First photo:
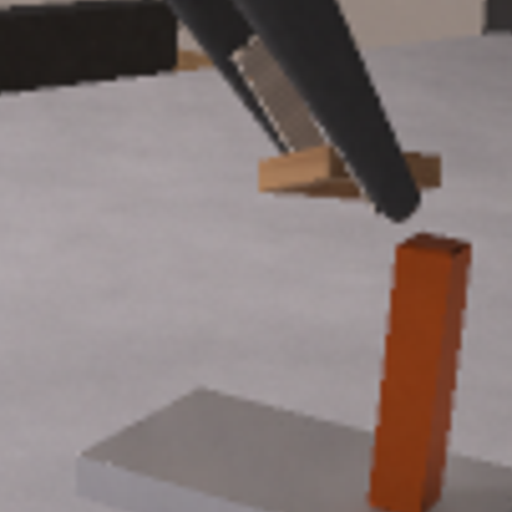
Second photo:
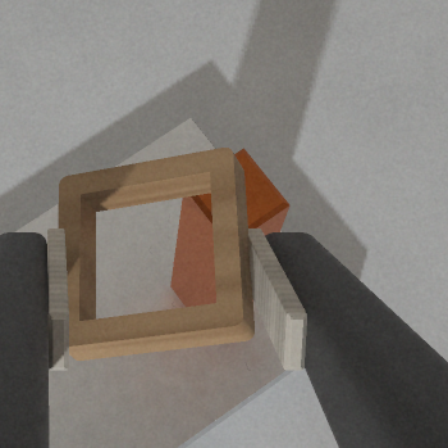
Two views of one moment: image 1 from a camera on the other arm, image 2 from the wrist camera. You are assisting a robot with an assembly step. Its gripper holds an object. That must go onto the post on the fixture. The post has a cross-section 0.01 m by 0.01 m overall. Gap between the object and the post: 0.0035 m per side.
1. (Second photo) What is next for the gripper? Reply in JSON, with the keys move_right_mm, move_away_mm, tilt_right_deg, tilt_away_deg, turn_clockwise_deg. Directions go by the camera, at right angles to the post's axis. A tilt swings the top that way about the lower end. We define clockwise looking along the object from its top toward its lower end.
{"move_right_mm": 8.1, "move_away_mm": 13.4, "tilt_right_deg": 21, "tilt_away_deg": -2, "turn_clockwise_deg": -33}
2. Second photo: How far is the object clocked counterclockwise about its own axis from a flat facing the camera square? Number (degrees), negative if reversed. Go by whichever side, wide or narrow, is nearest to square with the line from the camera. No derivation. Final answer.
-35.4
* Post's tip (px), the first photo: (435, 241)
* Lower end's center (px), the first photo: (348, 190)
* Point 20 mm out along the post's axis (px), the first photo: (447, 125)
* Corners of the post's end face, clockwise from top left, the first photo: (401, 241), (421, 231), (467, 241), (449, 251)
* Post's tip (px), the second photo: (237, 194)
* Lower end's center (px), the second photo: (159, 263)
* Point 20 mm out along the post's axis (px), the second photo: (252, 134)
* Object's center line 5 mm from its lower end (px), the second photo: (146, 247)
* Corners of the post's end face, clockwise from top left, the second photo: (191, 187), (243, 152), (283, 202), (230, 237)
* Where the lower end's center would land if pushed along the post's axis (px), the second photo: (158, 278)
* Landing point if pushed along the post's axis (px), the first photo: (344, 228)
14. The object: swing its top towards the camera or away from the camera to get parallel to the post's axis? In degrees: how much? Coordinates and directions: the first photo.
Towards, 20.5°
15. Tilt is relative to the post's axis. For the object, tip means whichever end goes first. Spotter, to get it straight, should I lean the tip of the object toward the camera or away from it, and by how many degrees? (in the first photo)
Away from the camera, 20.5°
